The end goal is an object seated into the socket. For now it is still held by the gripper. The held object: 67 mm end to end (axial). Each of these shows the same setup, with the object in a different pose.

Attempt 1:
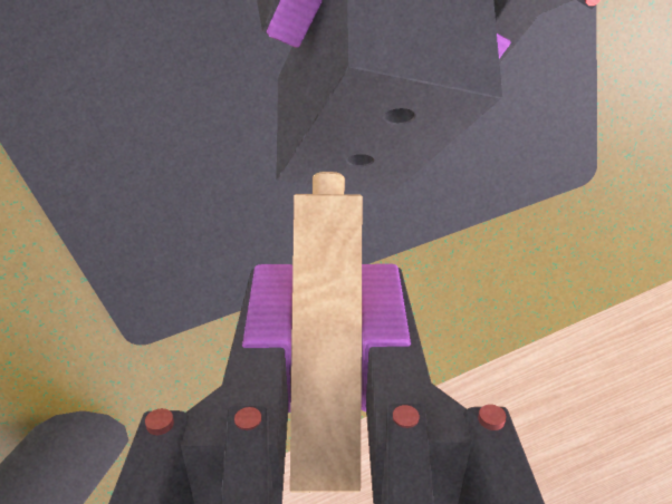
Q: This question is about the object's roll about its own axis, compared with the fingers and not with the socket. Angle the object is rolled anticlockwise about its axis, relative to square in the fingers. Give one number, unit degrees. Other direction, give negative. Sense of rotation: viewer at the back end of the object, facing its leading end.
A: 0

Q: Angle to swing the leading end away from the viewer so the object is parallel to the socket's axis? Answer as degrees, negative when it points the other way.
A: 10

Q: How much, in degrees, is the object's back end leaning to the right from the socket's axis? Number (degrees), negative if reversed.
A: -1

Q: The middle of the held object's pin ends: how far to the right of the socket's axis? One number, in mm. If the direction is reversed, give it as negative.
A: -13.5

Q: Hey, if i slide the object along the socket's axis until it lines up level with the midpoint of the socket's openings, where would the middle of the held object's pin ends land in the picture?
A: (327, 113)

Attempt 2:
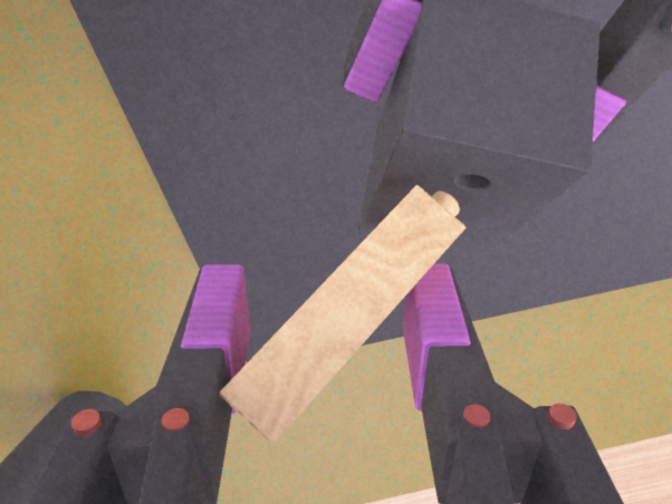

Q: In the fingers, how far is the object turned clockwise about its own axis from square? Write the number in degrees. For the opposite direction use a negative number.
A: 7

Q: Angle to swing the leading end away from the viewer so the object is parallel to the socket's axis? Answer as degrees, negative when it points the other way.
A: -8

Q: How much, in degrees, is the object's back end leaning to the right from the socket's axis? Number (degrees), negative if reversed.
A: -31

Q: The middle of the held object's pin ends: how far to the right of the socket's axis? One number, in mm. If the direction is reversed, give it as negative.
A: -4.8

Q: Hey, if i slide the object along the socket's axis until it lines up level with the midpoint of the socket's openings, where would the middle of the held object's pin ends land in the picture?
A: (436, 203)

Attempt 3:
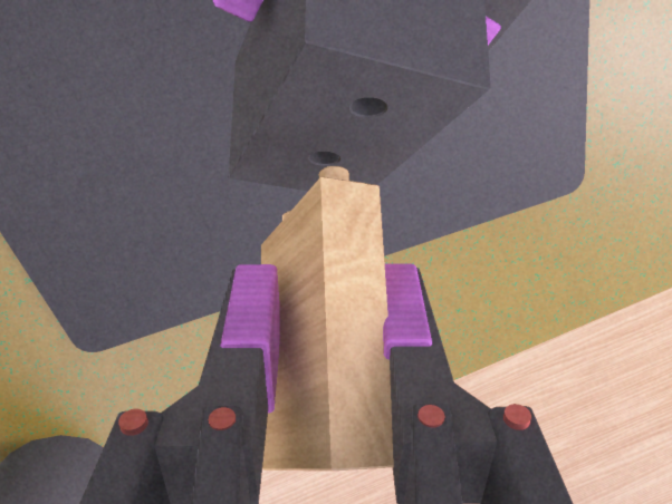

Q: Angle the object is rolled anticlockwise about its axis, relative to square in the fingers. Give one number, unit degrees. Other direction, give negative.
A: -22

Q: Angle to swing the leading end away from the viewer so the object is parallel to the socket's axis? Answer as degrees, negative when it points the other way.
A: -2

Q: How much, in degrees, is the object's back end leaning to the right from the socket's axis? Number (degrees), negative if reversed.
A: 3

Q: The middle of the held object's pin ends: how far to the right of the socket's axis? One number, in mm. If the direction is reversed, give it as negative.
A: -7.7

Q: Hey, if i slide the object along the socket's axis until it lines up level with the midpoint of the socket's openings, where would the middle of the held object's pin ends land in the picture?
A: (313, 159)

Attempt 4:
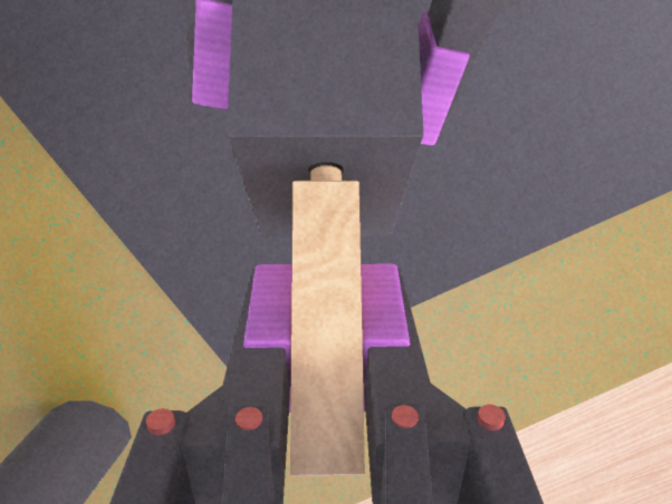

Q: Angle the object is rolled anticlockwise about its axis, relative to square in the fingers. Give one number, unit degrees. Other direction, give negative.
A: 0

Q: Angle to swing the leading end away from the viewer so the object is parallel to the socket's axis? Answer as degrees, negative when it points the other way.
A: 0

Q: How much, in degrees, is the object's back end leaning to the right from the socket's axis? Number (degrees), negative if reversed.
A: 0

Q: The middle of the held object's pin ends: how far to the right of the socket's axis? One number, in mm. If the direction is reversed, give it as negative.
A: 0.0

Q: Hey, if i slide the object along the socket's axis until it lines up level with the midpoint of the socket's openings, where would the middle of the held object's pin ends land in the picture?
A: (326, 192)

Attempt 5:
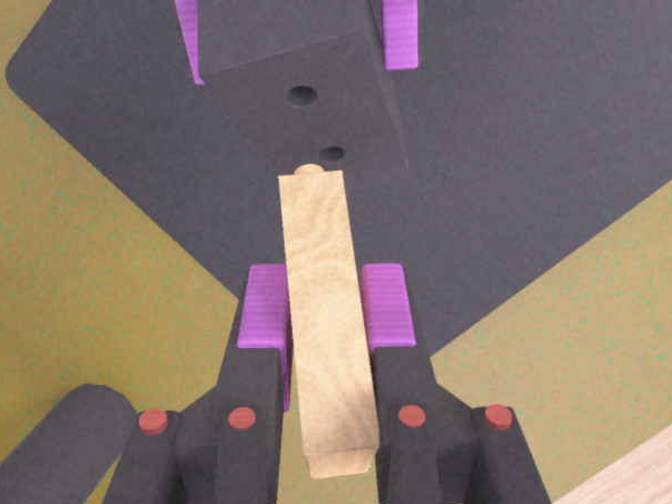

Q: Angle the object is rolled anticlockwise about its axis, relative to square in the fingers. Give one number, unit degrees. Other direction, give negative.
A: 0

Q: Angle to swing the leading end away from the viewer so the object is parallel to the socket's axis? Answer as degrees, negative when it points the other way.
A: 0

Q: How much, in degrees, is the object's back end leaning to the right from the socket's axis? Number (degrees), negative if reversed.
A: 1

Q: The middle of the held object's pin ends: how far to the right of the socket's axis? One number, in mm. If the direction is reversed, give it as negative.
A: -4.0

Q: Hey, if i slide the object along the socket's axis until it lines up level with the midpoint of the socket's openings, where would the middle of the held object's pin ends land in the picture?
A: (304, 132)

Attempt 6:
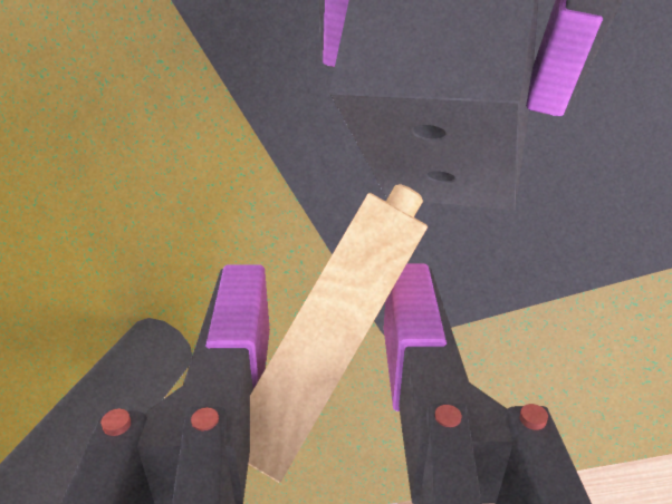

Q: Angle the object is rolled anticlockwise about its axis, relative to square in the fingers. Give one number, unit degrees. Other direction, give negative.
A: 3

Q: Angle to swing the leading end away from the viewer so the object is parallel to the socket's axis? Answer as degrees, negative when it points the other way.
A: 6

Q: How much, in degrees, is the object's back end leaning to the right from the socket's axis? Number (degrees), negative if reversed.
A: -20

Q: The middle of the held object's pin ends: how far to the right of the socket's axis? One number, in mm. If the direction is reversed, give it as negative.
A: -5.6

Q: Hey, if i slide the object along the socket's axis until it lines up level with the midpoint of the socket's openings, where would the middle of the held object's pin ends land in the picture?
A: (415, 145)

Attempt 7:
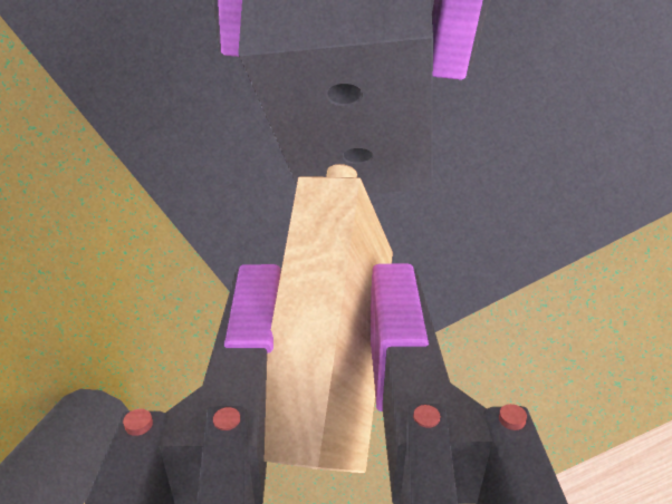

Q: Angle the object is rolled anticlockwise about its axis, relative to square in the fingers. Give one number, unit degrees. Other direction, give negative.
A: 15

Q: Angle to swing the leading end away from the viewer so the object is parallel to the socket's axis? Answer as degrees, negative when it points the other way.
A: 2

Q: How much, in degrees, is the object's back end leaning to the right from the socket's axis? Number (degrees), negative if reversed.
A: -8

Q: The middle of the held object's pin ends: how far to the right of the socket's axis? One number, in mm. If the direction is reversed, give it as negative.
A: 0.7

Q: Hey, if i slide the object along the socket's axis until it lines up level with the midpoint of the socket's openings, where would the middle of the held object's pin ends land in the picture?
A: (354, 145)

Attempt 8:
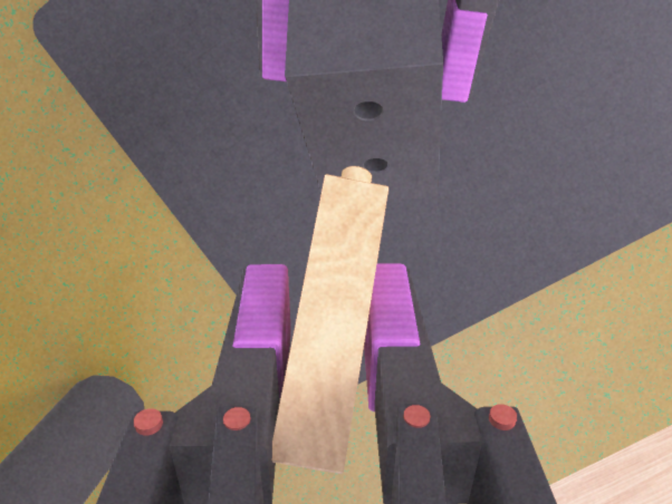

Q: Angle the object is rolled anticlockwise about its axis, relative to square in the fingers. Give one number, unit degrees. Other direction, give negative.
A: -4

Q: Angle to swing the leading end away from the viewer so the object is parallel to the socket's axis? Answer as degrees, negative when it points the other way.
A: 5

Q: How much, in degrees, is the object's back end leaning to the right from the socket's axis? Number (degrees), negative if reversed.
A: -9

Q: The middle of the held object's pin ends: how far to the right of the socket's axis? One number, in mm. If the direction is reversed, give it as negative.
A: -6.0

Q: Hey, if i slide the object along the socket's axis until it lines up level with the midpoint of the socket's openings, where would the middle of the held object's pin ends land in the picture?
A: (351, 106)
